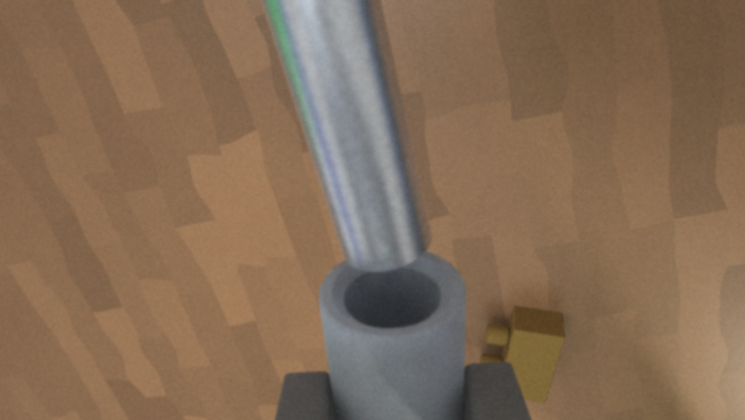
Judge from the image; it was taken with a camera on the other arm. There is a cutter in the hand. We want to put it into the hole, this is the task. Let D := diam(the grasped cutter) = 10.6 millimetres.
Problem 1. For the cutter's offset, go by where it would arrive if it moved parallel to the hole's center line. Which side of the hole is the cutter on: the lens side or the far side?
the far side
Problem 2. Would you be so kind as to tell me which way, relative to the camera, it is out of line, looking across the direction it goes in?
Away from the camera
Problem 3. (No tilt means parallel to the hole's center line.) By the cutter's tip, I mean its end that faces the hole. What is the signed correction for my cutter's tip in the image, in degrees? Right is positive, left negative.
-9°
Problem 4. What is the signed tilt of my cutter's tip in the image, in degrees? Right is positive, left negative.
9°
